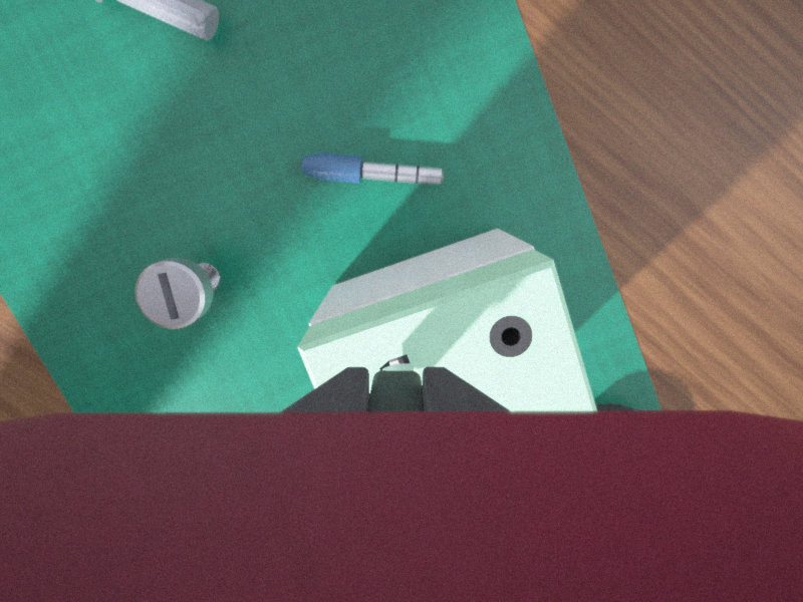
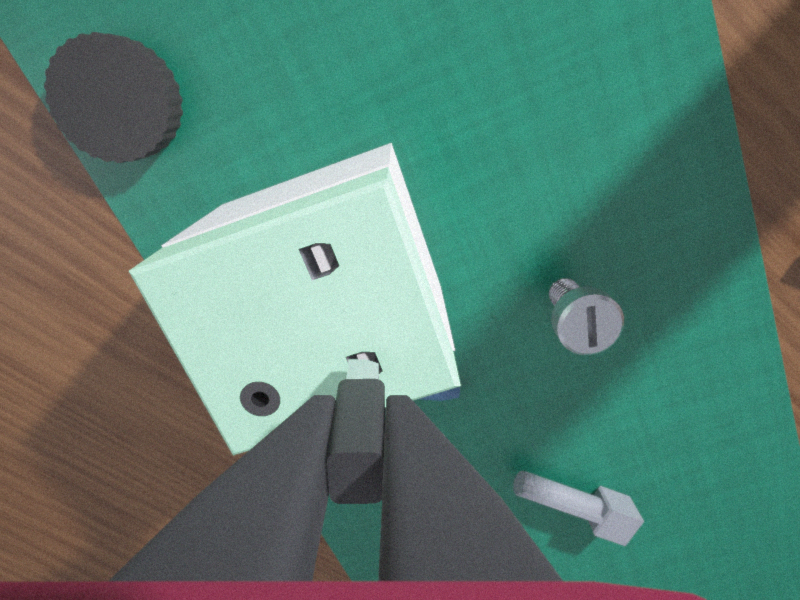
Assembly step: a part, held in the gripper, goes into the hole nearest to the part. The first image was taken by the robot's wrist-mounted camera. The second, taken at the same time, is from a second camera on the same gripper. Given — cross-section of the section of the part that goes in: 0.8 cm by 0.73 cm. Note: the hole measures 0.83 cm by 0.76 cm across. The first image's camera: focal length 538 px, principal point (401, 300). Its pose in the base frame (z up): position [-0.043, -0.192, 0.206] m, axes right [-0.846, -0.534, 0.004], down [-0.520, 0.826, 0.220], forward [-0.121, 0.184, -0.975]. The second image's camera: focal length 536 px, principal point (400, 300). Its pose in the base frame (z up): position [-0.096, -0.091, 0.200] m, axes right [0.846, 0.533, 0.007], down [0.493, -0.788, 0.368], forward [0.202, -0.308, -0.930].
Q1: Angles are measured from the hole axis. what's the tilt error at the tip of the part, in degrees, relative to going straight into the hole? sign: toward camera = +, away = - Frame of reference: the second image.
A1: +2°
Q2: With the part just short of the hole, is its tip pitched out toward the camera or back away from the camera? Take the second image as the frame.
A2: Out toward the camera
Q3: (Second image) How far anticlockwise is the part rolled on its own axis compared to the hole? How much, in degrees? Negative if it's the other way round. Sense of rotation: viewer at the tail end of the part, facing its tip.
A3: -19
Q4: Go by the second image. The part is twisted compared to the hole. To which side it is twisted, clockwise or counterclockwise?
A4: Clockwise
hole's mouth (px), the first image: (397, 374)
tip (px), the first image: (398, 379)
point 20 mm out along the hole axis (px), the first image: (397, 407)
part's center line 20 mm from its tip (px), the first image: (396, 410)
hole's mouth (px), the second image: (365, 366)
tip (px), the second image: (364, 372)
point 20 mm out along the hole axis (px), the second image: (360, 409)
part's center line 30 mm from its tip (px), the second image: (358, 453)
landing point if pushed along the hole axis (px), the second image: (364, 365)
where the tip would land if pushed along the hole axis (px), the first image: (398, 374)
